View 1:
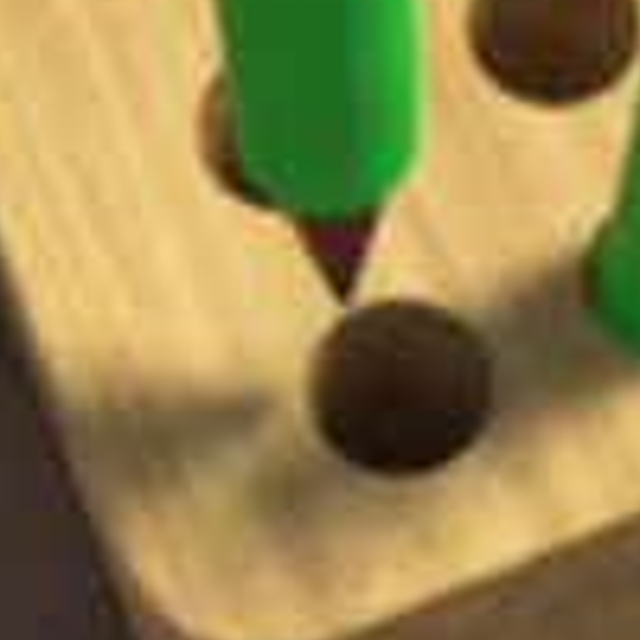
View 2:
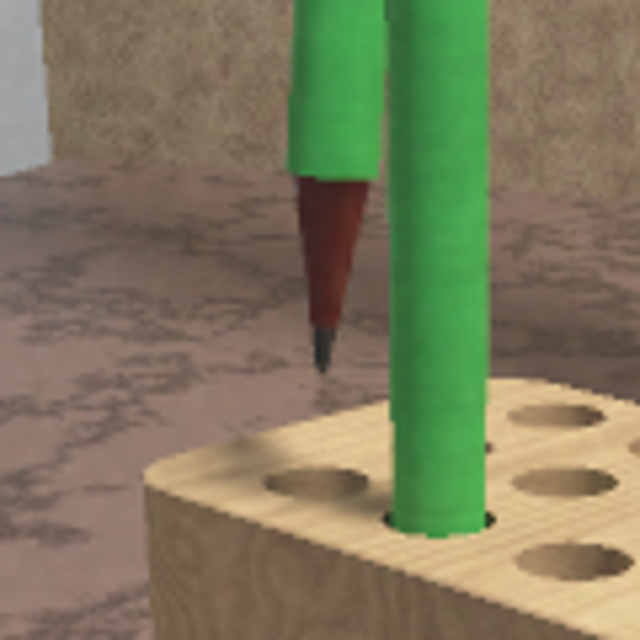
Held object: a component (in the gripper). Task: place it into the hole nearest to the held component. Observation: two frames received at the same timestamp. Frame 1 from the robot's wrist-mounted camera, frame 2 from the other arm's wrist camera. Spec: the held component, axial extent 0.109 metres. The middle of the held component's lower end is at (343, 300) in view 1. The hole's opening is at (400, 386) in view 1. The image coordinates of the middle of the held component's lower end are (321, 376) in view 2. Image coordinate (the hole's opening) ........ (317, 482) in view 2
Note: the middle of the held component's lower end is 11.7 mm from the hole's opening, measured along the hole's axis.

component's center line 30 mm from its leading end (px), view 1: (321, 77)
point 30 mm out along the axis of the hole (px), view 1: (407, 234)
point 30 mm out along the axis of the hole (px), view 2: (309, 227)
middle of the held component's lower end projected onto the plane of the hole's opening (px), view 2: (324, 471)
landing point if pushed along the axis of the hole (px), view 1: (344, 355)
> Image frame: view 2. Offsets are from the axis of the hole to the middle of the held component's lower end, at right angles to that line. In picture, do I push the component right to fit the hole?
No
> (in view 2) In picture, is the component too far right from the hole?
Yes
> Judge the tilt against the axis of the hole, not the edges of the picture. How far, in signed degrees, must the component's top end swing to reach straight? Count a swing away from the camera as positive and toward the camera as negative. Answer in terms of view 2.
-3.8°
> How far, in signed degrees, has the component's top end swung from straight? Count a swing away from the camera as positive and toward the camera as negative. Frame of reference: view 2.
+3.8°
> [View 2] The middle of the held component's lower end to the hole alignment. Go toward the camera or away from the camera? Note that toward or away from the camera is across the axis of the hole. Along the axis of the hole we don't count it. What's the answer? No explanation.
toward
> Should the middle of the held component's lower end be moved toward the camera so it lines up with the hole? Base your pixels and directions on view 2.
yes
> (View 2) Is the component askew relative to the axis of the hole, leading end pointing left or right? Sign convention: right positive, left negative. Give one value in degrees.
-4.6
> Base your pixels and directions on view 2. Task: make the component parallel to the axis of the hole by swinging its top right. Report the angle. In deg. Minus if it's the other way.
-4.6
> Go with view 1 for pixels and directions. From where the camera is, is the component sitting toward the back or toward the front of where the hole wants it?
back
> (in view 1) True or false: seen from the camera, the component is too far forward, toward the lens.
False
